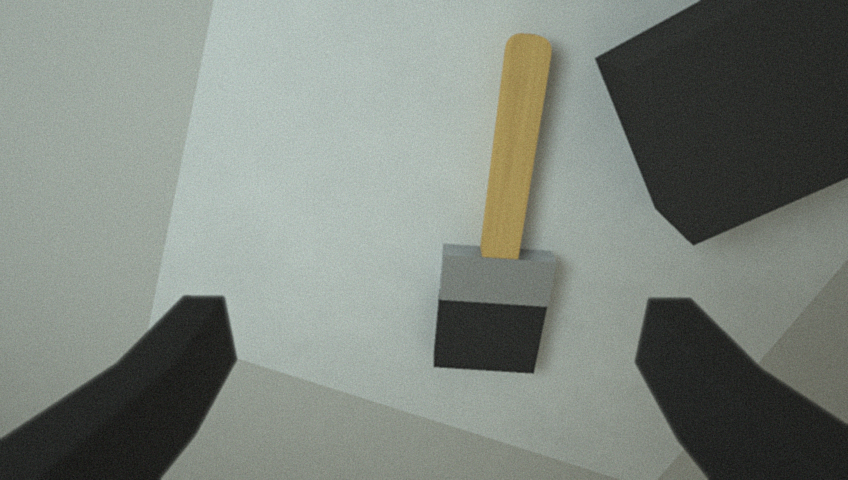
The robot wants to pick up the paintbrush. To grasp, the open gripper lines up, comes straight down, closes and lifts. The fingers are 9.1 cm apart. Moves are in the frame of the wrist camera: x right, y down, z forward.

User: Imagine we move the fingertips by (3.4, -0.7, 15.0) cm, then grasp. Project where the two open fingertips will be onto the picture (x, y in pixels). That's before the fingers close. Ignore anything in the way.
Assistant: (406, 264) and (583, 265)

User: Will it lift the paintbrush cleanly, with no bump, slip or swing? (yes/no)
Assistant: yes

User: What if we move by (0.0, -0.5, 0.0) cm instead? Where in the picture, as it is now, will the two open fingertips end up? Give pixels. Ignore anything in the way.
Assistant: (231, 307) and (640, 309)

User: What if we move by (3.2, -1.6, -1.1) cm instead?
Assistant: (368, 261) and (824, 262)
